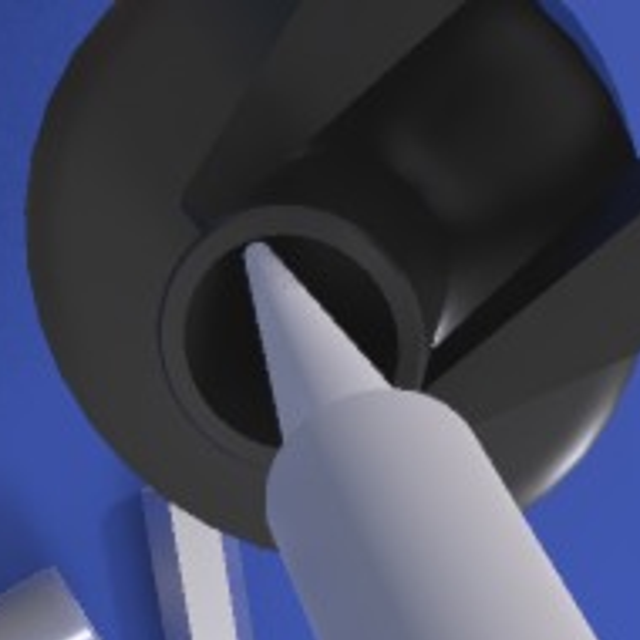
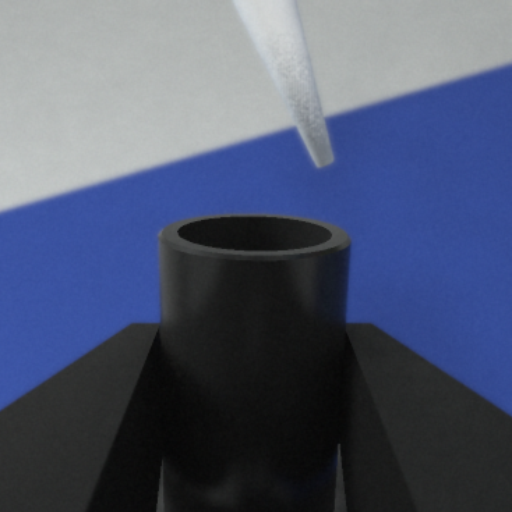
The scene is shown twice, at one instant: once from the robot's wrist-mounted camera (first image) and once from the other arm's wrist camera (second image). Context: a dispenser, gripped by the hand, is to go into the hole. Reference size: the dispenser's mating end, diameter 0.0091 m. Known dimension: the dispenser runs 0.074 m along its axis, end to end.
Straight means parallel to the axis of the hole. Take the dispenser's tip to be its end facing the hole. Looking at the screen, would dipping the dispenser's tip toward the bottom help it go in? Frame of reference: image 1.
Yes
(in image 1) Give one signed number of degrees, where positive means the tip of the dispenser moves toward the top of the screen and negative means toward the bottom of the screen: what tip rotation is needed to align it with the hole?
-15
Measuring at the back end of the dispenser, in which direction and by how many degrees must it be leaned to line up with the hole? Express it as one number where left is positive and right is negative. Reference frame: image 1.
+18°
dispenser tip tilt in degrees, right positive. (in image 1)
-18
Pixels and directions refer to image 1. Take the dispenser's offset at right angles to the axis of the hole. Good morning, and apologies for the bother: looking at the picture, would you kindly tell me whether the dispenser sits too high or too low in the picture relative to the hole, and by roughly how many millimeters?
Too high, by 7.8 mm
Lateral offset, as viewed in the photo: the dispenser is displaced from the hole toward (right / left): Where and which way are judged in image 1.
Left
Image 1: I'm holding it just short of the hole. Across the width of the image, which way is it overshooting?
To the left.
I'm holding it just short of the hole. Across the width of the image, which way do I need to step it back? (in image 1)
To the right.
